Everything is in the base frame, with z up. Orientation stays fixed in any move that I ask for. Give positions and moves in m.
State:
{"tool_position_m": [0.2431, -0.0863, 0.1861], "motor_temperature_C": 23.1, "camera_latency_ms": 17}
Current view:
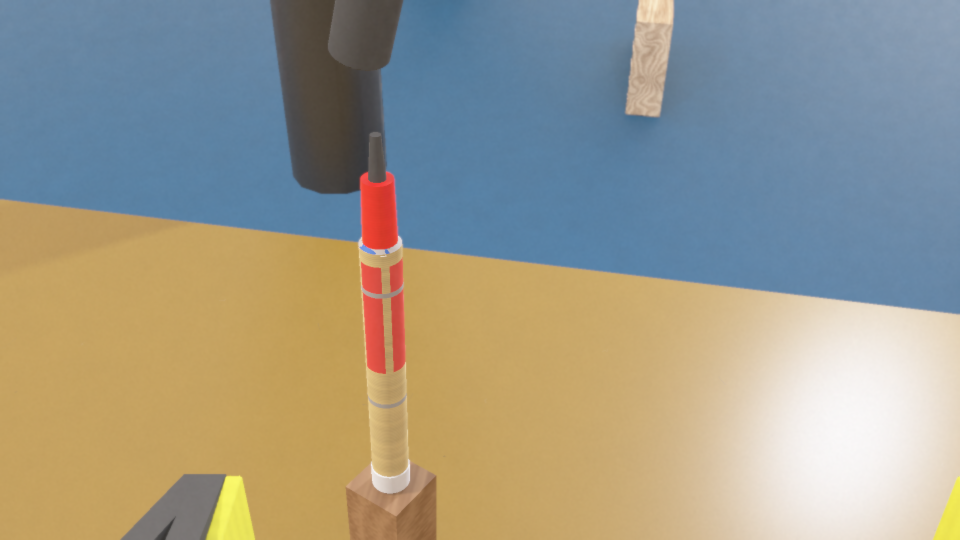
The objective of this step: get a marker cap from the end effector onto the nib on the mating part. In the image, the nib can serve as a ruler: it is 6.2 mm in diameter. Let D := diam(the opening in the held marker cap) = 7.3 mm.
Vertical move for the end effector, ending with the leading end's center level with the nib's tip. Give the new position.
[0.2431, -0.0863, 0.1721]
